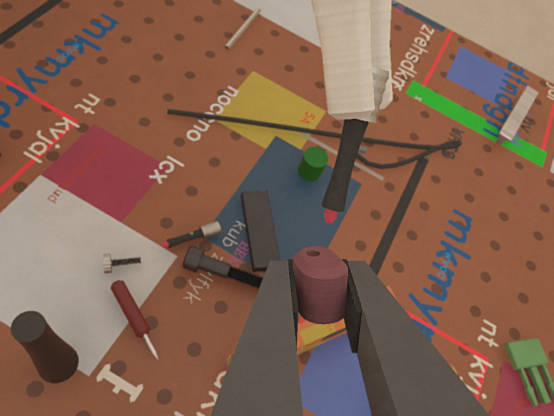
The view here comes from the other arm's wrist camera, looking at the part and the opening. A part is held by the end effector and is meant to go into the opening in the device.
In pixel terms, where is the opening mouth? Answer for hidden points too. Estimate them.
(313, 253)
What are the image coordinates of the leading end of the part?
(328, 222)
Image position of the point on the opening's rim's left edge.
(306, 252)
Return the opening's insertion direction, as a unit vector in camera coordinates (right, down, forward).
[0.01, 0.93, 0.36]
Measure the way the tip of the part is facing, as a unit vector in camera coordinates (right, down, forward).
[-0.23, 0.94, 0.26]
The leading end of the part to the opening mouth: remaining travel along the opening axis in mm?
4.1 mm
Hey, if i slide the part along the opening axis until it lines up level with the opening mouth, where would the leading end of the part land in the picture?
(328, 234)
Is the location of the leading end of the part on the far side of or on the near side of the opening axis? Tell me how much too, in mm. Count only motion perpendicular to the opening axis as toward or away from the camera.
13.8 mm to the far side
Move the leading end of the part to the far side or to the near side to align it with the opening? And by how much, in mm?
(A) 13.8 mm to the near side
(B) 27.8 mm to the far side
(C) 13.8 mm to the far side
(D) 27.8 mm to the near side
A
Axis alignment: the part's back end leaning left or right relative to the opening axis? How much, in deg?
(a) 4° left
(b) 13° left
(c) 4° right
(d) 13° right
d
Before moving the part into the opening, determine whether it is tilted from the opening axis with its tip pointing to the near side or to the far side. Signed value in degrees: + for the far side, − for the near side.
-7
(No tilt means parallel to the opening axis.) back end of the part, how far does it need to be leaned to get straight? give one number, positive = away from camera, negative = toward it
-7°
